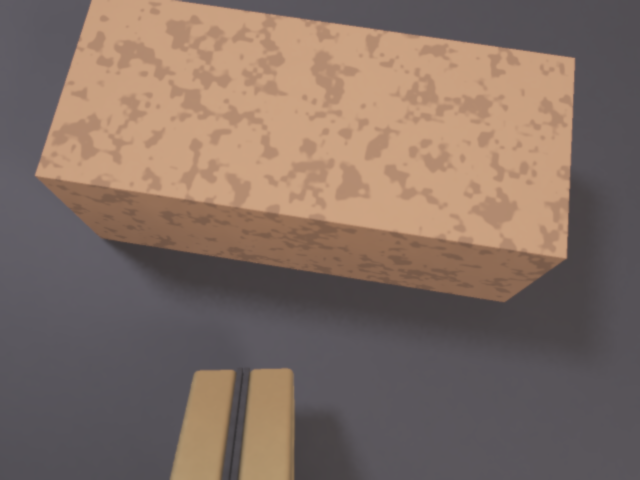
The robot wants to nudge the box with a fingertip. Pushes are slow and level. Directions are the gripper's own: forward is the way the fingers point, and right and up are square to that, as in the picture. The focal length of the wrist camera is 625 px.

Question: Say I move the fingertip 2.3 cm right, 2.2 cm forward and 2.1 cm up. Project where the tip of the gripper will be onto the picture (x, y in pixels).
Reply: (381, 202)

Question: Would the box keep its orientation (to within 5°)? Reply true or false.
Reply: false
